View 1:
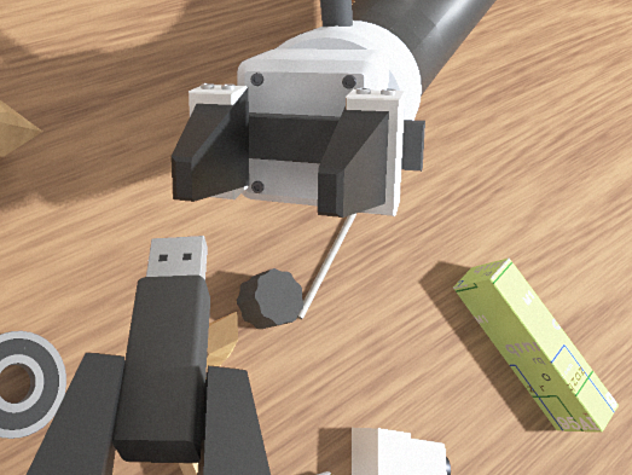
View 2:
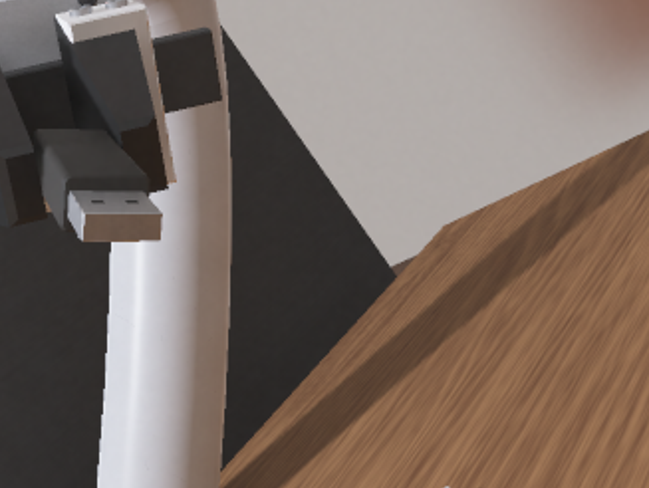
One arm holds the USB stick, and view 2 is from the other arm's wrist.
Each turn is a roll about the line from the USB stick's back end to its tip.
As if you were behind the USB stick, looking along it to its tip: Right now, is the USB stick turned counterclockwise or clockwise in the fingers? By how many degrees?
Counterclockwise, 14 degrees

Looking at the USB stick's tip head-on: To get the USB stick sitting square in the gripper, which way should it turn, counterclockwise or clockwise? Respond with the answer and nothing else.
Counterclockwise
